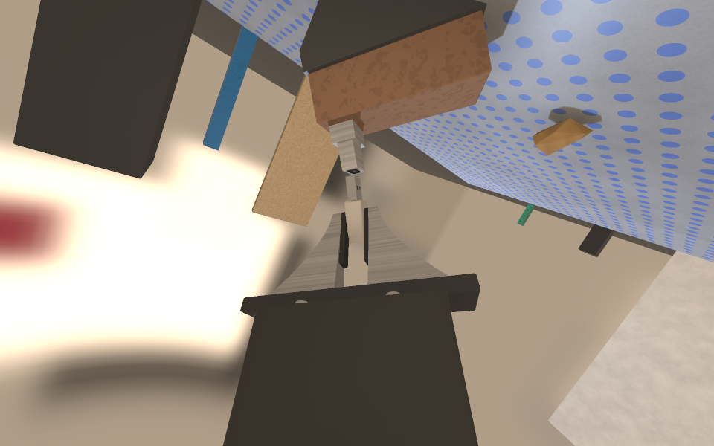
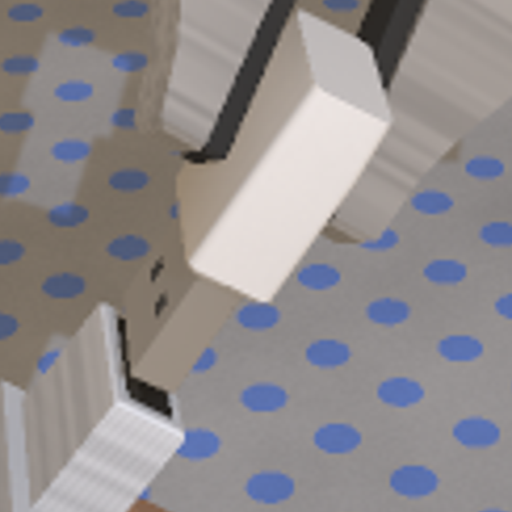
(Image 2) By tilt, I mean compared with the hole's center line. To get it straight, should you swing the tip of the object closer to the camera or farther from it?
closer

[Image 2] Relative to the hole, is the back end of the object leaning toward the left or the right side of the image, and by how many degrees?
Toward the left side, 3 degrees

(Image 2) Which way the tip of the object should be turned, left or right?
It should be turned to the left.

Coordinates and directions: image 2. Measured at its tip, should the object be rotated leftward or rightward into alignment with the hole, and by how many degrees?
Leftward, 3°

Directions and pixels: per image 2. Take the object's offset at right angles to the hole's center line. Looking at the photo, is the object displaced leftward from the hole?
Yes

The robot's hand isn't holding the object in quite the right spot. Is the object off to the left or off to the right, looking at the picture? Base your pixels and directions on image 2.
It's off to the left.
